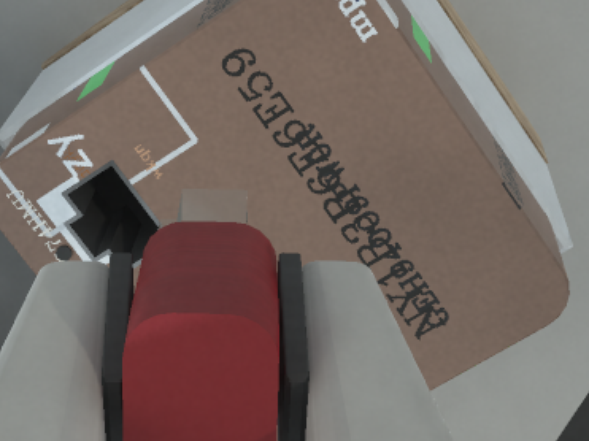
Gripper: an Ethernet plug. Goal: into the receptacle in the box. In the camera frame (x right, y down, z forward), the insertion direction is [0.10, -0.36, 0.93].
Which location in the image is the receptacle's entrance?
(118, 217)
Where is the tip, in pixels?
(214, 242)
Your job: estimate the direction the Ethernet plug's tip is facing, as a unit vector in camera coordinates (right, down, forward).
[0.04, -0.31, 0.95]
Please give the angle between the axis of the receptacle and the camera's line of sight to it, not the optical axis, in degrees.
23.8 degrees
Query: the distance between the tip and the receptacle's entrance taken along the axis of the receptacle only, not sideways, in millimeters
27.2 mm
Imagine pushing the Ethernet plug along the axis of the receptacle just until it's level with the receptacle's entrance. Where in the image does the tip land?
(236, 154)
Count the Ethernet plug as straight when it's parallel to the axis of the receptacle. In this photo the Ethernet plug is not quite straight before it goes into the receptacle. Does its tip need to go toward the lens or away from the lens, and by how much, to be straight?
Toward the lens, 4.1°
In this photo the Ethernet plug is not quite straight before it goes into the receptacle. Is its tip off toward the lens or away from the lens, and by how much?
Away from the lens, 4.1°
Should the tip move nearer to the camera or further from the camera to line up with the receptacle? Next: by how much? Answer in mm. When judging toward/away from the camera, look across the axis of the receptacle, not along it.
further, 12.8 mm
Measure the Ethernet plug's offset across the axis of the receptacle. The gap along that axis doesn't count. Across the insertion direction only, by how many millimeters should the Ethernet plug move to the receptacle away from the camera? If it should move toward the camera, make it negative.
+12.8 mm
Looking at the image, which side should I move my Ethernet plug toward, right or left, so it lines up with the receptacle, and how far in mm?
Left, 11.0 mm
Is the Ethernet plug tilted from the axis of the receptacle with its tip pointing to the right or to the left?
left
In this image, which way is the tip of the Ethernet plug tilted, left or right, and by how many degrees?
Left, 2.7 degrees
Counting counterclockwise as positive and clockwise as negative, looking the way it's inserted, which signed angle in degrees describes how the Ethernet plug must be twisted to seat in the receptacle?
36.0°
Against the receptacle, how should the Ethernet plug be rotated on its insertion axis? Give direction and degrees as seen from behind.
Anticlockwise 36.0°
